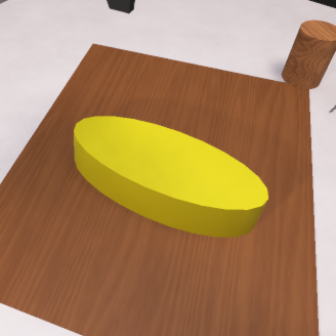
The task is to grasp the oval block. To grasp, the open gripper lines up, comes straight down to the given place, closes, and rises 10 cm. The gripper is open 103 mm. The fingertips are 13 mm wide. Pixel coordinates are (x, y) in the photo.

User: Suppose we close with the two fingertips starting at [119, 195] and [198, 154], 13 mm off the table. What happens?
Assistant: A finger hits the oval block on the way in.
